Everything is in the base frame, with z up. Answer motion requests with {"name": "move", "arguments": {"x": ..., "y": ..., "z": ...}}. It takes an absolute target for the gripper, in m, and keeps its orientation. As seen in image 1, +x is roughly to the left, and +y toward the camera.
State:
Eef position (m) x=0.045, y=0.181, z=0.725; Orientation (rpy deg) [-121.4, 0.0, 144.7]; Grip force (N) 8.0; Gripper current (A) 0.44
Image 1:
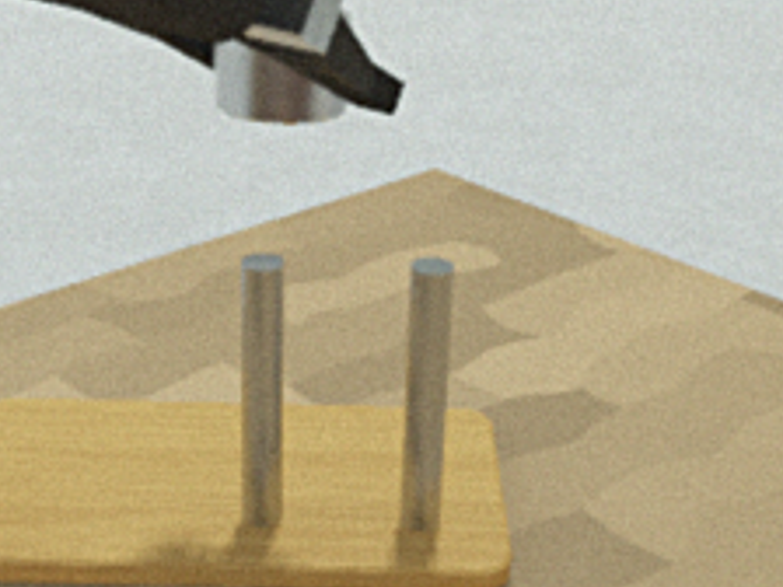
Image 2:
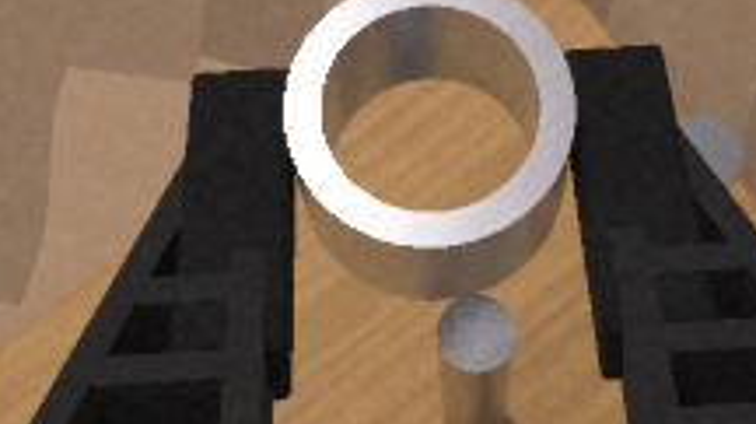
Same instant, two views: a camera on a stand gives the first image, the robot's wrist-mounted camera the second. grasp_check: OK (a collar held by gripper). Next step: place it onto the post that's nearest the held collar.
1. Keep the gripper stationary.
{"name": "move", "arguments": {"x": 0.045, "y": 0.181, "z": 0.725}}

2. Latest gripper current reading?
0.44 A
